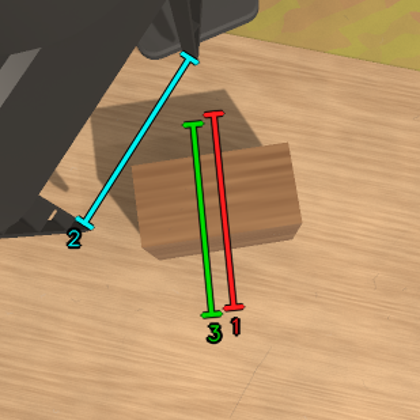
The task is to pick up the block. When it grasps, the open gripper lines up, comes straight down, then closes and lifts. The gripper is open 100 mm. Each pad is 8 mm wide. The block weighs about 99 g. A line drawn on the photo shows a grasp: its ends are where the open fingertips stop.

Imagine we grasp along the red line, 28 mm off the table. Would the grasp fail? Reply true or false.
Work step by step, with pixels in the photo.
Open fingertips: [213, 114] and [233, 307]
Way in: clear.
The fingers overlap it by 31 mm from their tips.
Width at the pads: 38 mm
Once gripped, the pads press on it head-on.
Weight: about 99 g
Center of mass: [218, 205], 2 mm horizontally from the middle of where it's gripped
The pads can hold that.
Answer: false
